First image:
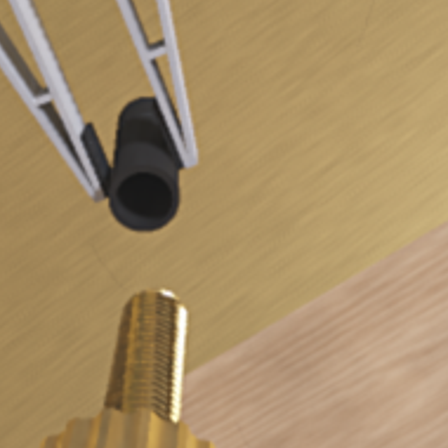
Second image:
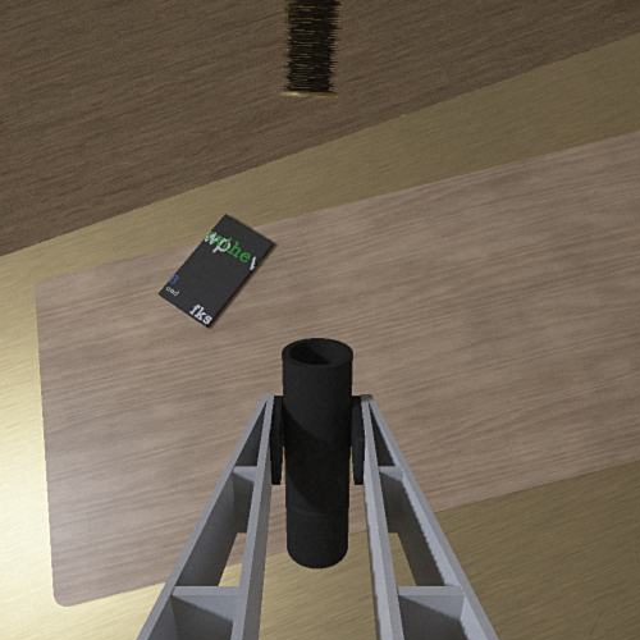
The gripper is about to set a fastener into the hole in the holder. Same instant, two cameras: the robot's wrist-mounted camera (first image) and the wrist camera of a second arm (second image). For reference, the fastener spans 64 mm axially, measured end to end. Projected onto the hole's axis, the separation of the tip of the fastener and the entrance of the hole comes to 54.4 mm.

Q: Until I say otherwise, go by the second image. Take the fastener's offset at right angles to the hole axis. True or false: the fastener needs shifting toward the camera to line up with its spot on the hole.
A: True
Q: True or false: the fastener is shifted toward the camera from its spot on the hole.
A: False
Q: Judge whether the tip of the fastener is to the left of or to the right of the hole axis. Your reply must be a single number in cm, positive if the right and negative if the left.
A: -0.17
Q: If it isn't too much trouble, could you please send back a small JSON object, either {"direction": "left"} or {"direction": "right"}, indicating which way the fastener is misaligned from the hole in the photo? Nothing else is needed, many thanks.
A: {"direction": "left"}
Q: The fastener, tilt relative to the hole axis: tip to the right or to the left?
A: Left
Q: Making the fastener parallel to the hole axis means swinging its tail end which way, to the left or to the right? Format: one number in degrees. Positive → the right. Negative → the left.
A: -3
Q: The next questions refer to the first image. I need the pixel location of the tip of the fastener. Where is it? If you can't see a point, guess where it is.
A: (154, 316)
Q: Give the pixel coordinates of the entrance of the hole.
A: (144, 199)
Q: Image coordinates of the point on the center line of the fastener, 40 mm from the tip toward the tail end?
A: (137, 441)
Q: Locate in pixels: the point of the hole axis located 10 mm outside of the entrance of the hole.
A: (143, 215)
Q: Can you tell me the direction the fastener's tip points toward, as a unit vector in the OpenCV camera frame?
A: [0.08, -0.43, 0.90]
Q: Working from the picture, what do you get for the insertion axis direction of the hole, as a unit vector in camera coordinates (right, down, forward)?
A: [0.02, -0.43, 0.90]
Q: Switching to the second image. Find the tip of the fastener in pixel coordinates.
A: (308, 96)
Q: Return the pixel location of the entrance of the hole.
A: (317, 352)
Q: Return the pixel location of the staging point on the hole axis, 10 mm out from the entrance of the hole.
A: (317, 311)
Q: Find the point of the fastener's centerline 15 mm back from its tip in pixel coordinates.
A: (312, 9)
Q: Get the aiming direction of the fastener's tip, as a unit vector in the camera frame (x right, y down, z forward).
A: [-0.05, 0.91, 0.40]
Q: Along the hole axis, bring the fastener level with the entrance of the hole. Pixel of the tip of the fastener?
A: (310, 347)
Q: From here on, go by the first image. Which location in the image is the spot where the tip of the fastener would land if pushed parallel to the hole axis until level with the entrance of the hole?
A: (155, 206)
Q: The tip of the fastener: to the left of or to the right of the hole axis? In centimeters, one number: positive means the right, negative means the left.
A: 0.26
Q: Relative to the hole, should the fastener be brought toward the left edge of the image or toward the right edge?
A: It should be brought toward the left edge.
